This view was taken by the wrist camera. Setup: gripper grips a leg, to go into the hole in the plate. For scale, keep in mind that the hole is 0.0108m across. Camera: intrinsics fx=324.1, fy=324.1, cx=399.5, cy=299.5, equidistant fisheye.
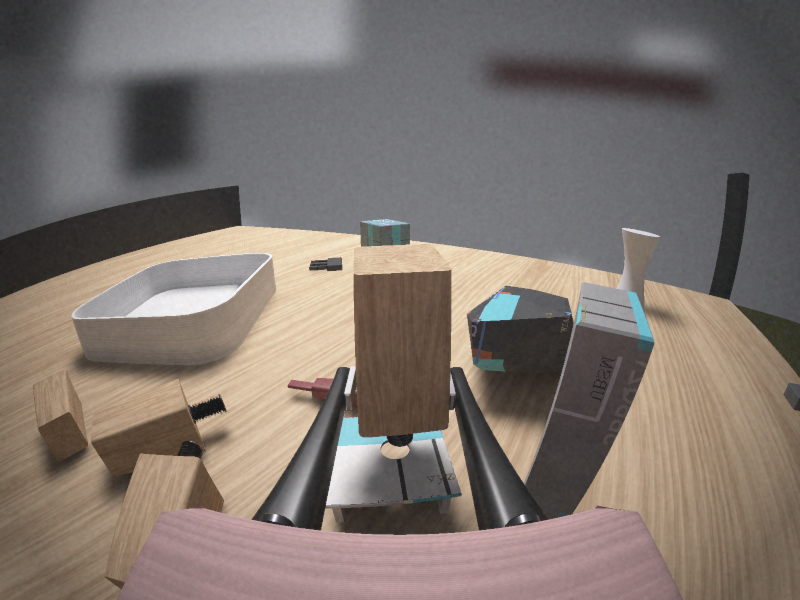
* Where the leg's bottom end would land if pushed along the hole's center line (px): (399, 444)
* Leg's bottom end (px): (399, 437)
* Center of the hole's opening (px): (395, 448)
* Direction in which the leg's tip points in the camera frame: [0.01, 0.90, 0.43]
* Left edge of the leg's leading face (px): (386, 437)
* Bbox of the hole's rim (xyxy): [380, 438, 409, 459]
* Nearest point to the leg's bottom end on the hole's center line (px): (394, 440)
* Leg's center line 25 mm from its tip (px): (399, 386)
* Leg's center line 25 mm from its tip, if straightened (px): (399, 383)
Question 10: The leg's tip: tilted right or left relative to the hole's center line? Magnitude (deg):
Right, 0.4 deg
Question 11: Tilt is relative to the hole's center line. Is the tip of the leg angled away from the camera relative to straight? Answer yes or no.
yes
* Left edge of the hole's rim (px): (380, 448)
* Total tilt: 4.3 deg
